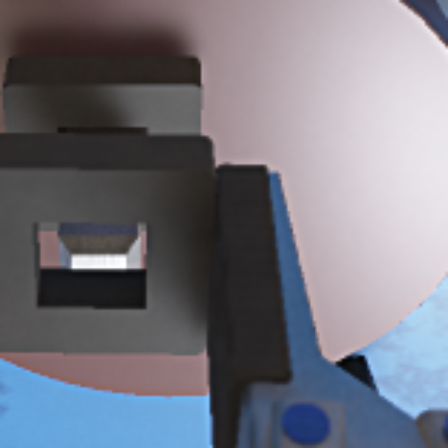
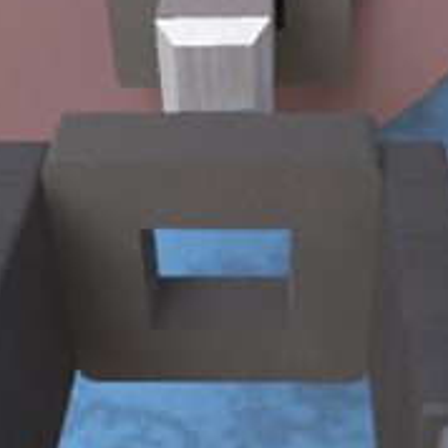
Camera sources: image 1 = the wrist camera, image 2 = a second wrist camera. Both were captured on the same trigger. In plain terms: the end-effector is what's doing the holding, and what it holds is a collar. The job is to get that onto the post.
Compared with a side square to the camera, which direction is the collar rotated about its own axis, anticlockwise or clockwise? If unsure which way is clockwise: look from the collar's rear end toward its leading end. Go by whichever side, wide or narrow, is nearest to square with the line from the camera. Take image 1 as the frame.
Anticlockwise
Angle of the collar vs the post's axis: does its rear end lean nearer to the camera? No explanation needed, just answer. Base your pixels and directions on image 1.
Yes
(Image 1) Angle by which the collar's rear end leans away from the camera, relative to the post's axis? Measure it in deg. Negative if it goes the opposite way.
-5
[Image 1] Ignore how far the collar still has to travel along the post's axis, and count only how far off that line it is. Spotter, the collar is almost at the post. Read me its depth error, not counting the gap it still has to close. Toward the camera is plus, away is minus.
+14 mm
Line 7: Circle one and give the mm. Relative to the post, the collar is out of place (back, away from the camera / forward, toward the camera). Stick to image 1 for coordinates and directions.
Forward, toward the camera, 14 mm
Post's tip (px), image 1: (99, 274)
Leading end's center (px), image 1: (92, 227)
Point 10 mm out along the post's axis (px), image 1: (96, 330)
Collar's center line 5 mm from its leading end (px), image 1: (91, 253)
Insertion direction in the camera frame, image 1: [0.03, -0.62, 0.78]
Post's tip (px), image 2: (214, 78)
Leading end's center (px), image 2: (222, 228)
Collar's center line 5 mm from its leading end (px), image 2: (219, 264)
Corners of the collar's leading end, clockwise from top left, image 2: (56, 109), (376, 111), (361, 327), (93, 325)
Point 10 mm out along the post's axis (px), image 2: (207, 134)
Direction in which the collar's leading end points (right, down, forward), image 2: [0.01, -0.57, 0.82]
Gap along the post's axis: 5 mm
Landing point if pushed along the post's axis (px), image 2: (225, 195)
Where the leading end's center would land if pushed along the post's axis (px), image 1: (94, 198)
